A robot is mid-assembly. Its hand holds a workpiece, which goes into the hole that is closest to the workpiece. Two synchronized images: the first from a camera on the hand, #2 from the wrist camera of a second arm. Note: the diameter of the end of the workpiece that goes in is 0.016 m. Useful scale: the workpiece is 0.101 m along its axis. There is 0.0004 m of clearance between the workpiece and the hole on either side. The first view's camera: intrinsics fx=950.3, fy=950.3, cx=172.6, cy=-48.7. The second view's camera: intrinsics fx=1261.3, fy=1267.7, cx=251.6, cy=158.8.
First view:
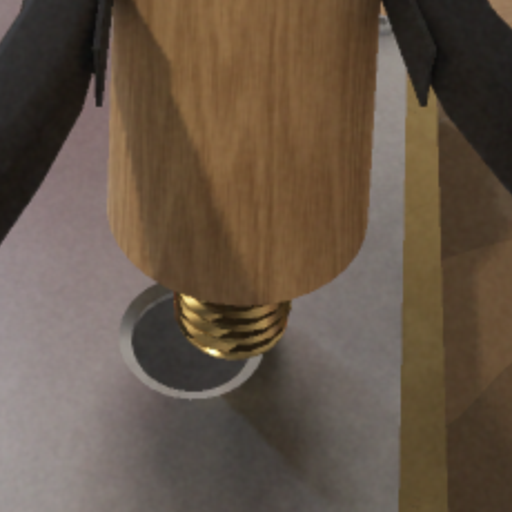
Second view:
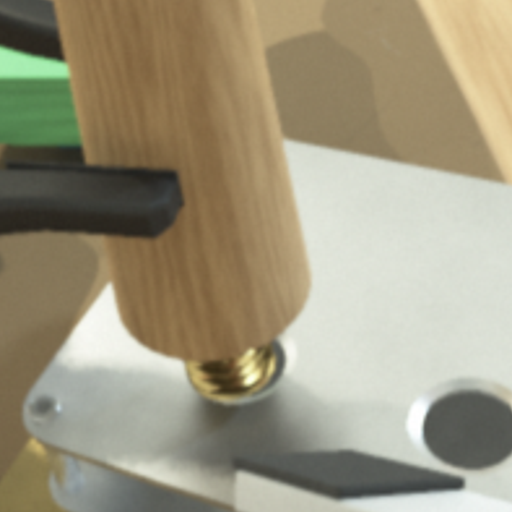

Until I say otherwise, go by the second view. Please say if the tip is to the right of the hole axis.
no
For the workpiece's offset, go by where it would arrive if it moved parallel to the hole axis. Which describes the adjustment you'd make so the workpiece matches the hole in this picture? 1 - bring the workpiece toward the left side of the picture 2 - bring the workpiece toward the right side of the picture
2
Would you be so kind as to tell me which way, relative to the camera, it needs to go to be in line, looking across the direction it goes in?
Away from the camera
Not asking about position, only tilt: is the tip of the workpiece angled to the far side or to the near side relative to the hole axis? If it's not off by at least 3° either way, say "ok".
ok
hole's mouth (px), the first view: [191, 333]
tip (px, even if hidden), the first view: [231, 313]
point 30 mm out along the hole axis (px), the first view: [194, 167]
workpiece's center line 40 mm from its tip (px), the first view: [241, 74]
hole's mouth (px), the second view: [239, 358]
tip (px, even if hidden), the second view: [230, 367]
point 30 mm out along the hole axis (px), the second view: [215, 237]
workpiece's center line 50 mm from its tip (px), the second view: [184, 146]
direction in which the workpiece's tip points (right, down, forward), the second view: [0.13, 0.76, 0.63]
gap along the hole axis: 3.8 mm
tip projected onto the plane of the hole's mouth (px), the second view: [233, 382]
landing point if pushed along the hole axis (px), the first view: [230, 332]
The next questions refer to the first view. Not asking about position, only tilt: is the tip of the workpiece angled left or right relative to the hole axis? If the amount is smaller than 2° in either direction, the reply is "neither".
neither
